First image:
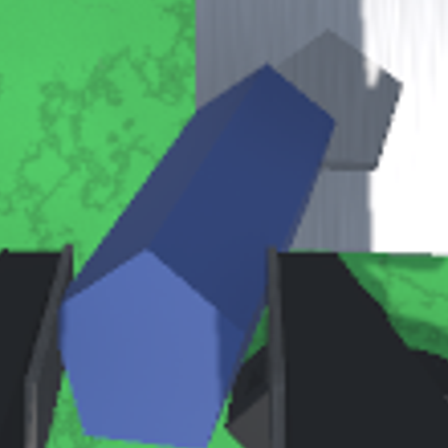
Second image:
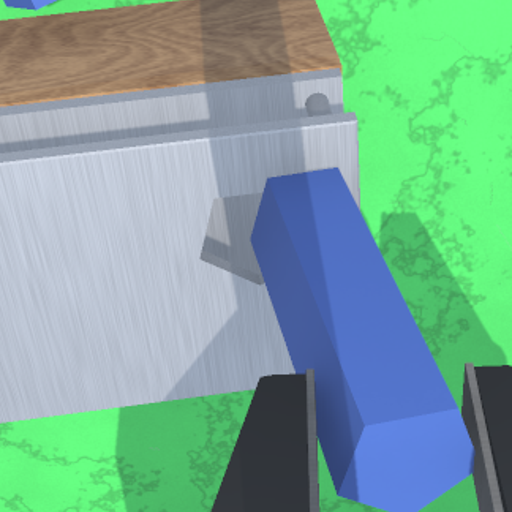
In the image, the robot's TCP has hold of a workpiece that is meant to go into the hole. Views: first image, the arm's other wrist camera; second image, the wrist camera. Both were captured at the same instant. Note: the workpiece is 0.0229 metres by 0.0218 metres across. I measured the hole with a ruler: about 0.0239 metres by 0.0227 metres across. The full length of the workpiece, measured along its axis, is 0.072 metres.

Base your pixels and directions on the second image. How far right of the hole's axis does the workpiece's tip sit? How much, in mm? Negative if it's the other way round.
10.6

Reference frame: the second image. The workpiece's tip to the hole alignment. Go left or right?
Left

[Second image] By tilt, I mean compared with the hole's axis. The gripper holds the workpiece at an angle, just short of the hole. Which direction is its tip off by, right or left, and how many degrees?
Left, 5 degrees

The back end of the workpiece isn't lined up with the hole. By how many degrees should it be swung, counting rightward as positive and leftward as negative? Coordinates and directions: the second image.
-5°

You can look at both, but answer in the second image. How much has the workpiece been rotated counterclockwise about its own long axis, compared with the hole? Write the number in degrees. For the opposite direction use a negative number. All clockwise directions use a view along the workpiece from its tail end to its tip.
-1

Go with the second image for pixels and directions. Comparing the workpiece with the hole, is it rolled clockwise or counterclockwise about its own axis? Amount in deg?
Clockwise, 1°

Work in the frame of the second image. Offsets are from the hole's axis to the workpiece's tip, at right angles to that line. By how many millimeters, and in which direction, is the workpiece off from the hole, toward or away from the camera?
3.8 mm toward the camera

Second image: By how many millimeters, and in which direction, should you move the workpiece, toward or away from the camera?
3.8 mm away from the camera
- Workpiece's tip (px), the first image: [266, 138]
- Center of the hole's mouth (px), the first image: [329, 106]
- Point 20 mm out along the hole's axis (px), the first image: [322, 150]
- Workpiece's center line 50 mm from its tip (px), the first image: [191, 272]
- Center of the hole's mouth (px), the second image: [255, 236]
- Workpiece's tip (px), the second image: [304, 215]
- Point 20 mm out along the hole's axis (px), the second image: [265, 294]
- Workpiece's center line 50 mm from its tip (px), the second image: [371, 372]
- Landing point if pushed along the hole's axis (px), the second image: [303, 210]
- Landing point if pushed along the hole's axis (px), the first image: [266, 134]
